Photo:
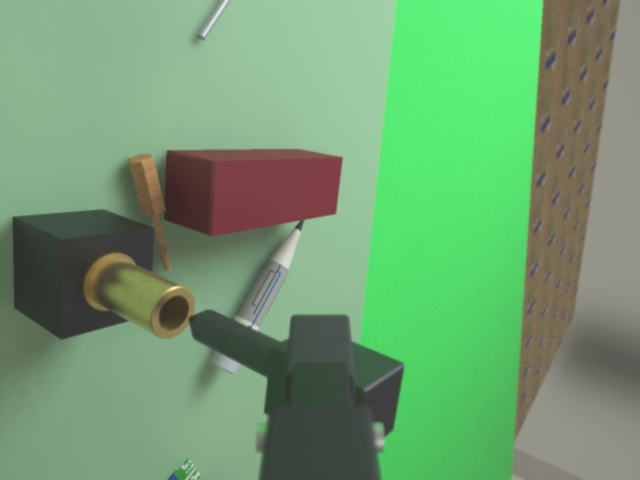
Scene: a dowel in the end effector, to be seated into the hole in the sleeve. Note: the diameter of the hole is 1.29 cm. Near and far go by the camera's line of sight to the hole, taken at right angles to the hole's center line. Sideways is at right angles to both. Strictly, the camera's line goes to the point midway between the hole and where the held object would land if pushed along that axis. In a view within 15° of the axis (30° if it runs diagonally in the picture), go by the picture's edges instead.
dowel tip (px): (191, 319)
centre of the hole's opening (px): (174, 313)
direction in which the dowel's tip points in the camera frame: [-0.79, -0.24, 0.56]
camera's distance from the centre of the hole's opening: 19.2 cm
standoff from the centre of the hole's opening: 7.3 mm
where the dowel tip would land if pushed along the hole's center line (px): (177, 312)

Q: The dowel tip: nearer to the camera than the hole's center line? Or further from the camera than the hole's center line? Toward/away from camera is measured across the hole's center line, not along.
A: further
